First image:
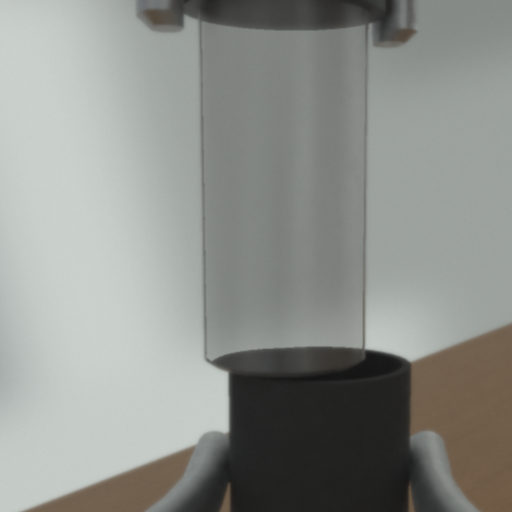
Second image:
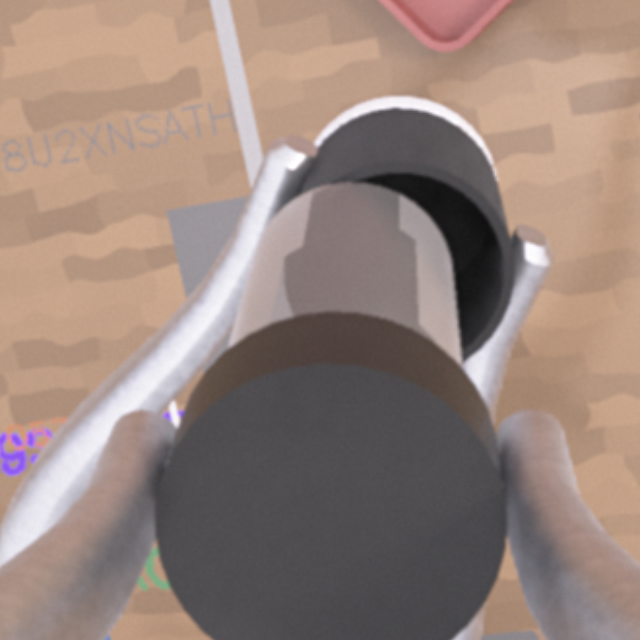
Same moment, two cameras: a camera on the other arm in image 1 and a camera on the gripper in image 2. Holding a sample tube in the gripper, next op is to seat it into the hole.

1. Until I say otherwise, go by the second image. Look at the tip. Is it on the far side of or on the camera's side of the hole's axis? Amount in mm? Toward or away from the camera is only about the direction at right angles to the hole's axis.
Far side, 0.6 mm

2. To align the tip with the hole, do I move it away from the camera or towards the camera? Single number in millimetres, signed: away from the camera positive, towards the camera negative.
-0.6
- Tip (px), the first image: [285, 361]
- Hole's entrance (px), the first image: [320, 363]
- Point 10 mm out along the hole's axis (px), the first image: [320, 307]
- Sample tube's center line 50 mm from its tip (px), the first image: [284, 65]
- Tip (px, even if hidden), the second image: [352, 277]
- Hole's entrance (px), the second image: [399, 273]
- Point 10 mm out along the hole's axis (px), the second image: [399, 298]
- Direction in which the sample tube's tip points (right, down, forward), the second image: [0.00, -0.26, 0.96]
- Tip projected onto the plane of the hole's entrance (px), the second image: [352, 275]
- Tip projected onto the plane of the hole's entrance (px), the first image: [285, 366]
